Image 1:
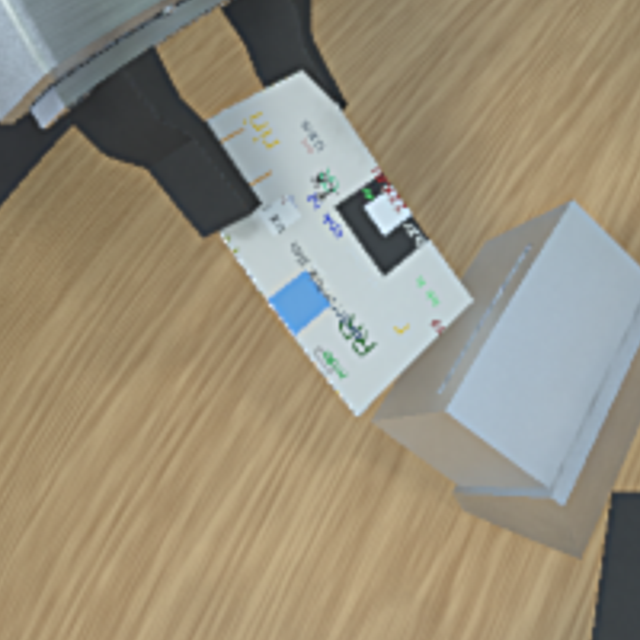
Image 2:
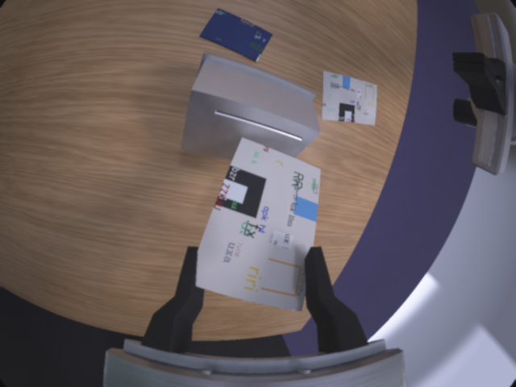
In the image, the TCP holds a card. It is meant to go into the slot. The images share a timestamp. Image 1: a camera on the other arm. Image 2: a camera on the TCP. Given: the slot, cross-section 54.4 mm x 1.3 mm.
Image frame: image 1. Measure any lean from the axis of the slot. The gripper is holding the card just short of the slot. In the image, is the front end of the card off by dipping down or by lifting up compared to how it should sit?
down
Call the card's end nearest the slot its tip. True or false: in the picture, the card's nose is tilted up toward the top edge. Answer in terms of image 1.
False
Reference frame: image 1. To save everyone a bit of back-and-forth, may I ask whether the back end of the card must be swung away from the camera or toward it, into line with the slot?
Toward
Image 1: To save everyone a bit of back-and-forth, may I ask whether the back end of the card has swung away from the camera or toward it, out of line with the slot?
Away
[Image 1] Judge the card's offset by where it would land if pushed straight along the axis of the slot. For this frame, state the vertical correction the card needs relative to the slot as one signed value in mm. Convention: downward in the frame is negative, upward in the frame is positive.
+21.3 mm
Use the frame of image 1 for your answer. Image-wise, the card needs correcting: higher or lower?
Higher
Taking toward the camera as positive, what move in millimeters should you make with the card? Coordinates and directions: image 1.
1.5 mm
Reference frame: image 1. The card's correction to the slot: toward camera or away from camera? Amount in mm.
Toward camera, 1.5 mm.
